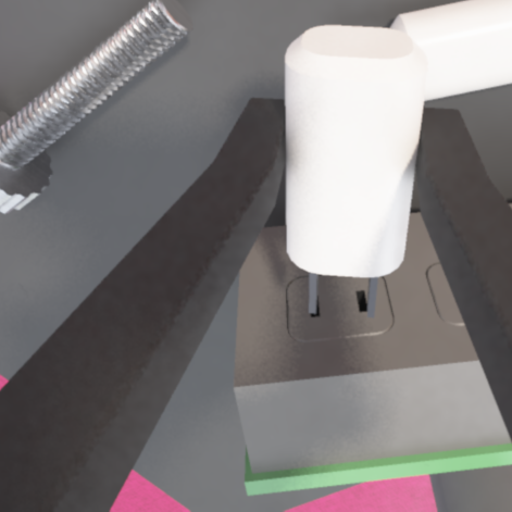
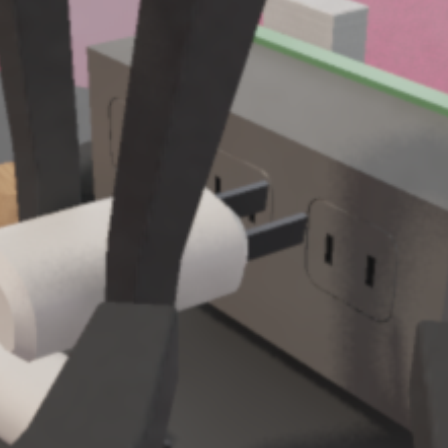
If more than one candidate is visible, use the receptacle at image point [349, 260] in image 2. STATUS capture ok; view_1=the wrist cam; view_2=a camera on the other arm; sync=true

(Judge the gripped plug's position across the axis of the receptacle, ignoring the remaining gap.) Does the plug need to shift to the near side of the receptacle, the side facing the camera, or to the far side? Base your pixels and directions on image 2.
far

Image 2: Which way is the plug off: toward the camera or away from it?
Toward the camera, 10.3 mm.

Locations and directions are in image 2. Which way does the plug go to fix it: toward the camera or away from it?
Away from the camera, 10.3 mm.

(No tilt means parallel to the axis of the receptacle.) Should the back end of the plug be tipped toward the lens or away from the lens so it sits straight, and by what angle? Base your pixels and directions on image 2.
Toward the lens, 4.1°

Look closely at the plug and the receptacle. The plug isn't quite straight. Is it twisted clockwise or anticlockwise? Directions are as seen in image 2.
clockwise

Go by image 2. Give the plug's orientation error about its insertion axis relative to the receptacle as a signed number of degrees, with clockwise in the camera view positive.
9.0°

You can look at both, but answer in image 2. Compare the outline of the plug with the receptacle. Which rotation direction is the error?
Clockwise

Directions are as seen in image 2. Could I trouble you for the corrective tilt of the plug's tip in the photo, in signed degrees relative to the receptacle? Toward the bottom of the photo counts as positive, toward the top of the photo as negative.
-2.1°

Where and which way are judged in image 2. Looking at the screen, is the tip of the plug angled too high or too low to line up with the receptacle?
Too low

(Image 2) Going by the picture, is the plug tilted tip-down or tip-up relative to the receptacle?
tip-down

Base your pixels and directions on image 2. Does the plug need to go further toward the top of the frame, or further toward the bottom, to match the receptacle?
Further toward the bottom
